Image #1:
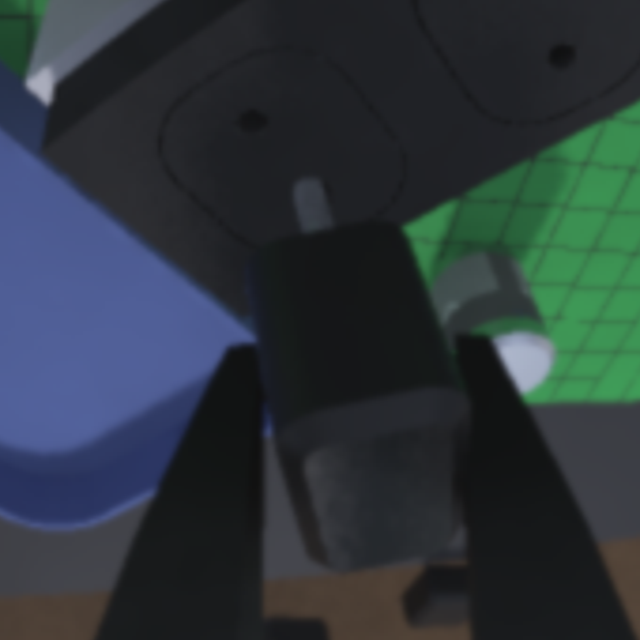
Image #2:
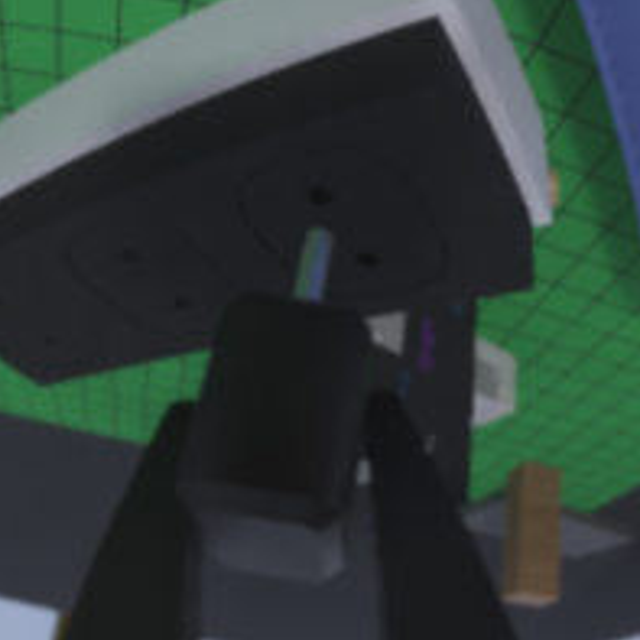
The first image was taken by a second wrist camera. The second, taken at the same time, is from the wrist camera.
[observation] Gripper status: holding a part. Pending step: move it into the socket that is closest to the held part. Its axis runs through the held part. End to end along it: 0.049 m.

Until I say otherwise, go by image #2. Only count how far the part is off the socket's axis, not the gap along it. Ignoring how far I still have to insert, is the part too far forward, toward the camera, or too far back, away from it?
It's too far forward.
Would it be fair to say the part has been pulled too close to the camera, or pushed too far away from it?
pulled
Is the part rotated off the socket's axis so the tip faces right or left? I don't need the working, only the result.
Right
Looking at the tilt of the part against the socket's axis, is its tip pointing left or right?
Right
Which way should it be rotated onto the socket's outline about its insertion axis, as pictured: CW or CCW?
CCW
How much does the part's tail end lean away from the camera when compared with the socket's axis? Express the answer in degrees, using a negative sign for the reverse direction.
1
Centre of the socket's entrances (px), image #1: [286, 160]
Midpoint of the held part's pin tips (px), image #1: [314, 234]
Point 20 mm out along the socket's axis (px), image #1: [300, 243]
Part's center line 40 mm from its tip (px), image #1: [369, 447]
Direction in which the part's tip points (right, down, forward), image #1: [-0.23, -0.78, 0.58]
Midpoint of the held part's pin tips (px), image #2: [322, 270]
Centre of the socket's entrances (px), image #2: [345, 231]
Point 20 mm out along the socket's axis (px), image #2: [331, 319]
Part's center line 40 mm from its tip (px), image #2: [275, 492]
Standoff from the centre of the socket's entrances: 13.4 mm
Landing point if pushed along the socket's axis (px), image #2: [332, 212]
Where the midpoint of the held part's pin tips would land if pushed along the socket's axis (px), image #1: [303, 180]
